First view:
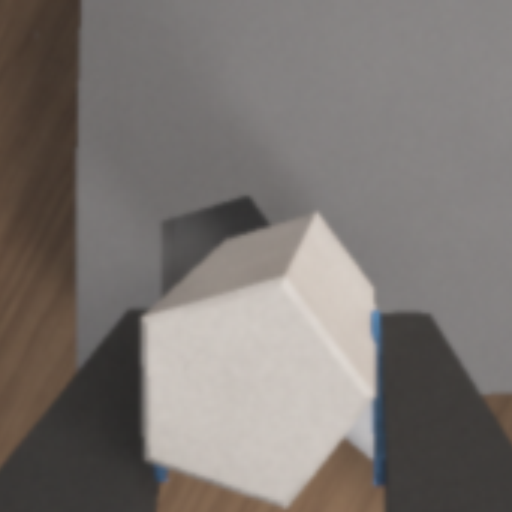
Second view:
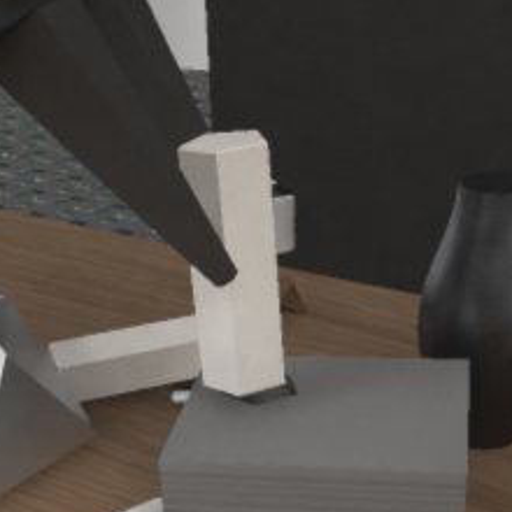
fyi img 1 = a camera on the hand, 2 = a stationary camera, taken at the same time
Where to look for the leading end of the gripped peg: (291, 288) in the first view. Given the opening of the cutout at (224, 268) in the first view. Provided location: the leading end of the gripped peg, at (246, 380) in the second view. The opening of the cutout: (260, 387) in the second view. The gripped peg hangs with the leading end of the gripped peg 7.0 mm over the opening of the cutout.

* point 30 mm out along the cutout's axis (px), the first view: (200, 289)
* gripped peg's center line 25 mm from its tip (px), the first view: (278, 318)
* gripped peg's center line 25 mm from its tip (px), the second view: (238, 293)
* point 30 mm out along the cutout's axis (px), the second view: (256, 287)
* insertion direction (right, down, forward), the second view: [0.07, 0.84, 0.54]
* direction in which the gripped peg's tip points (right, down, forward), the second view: [0.11, 0.85, 0.51]
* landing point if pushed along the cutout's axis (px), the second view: (247, 403)
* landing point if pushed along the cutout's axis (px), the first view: (293, 283)
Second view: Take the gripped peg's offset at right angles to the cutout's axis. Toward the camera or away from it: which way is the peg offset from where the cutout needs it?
Toward
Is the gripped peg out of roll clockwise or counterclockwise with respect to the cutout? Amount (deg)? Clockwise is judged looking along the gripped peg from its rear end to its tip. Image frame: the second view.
0°
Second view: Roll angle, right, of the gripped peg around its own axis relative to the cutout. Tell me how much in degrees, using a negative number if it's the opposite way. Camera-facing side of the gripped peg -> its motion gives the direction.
0
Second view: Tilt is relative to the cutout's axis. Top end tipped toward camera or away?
away
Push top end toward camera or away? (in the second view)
toward
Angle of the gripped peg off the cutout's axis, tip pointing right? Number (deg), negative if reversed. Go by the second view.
3
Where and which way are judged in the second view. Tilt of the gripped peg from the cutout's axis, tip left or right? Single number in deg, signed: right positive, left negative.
3
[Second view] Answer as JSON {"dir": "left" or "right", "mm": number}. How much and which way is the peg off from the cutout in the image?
{"dir": "left", "mm": 3.8}
